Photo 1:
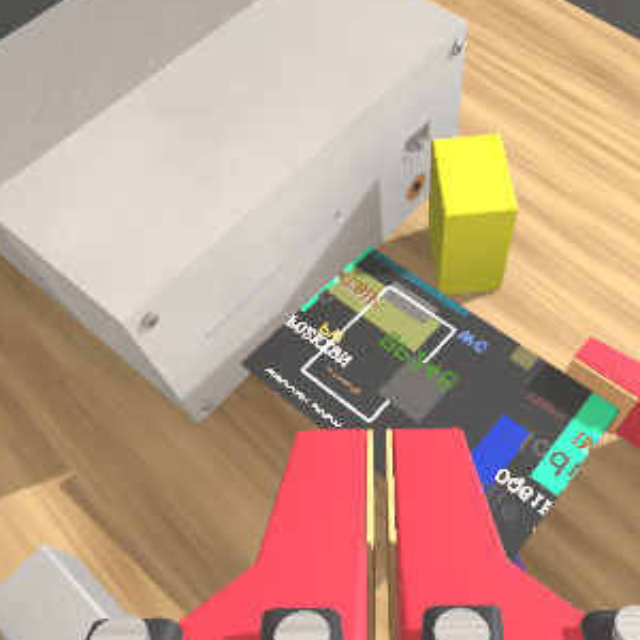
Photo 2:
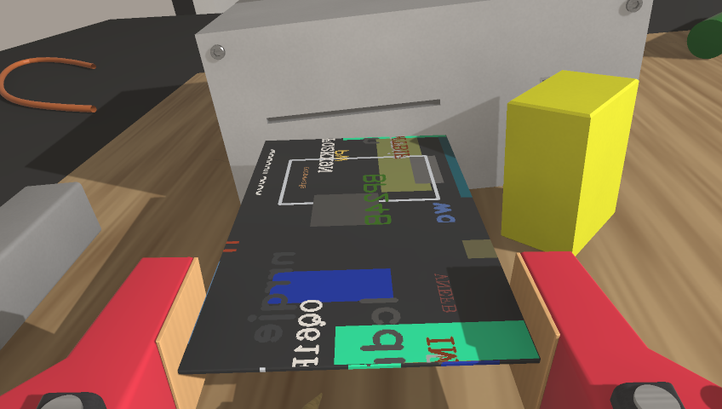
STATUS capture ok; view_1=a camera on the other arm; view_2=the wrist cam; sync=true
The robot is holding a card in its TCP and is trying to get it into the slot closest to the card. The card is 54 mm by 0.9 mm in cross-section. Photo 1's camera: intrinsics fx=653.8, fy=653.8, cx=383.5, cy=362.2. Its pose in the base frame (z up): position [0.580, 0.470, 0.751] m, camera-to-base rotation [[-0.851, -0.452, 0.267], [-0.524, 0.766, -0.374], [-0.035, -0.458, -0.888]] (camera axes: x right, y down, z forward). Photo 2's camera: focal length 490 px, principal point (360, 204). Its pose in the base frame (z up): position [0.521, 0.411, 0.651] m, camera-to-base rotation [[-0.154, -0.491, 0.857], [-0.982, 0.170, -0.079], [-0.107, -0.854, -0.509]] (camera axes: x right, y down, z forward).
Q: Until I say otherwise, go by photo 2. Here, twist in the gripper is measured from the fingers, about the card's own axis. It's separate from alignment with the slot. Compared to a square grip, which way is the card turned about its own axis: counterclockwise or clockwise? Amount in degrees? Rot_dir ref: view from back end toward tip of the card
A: 1° counterclockwise
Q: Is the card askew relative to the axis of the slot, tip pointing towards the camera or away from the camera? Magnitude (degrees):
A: 0°
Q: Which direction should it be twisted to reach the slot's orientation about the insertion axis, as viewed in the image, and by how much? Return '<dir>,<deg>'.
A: counterclockwise,5
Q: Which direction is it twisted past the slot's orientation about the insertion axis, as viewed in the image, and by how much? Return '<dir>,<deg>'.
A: clockwise,5
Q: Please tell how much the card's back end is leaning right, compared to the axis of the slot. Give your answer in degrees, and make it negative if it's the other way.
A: 0
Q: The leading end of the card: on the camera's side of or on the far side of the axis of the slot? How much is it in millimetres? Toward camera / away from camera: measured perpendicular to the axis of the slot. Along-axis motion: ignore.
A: 4.3 mm to the far side
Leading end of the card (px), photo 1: (308, 301)
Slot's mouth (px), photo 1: (276, 272)
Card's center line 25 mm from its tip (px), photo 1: (375, 349)
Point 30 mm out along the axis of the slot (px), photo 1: (355, 329)
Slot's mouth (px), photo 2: (353, 111)
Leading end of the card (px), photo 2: (355, 138)
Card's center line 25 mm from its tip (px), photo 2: (356, 177)
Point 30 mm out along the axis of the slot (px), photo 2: (353, 151)
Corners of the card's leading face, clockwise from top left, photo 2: (270, 140), (441, 134), (441, 137), (270, 143)
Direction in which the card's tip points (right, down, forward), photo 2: [-0.01, -0.51, 0.86]
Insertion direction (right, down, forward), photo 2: [-0.01, -0.51, 0.86]
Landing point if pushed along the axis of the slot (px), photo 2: (355, 124)
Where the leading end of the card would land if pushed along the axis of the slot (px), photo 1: (279, 280)
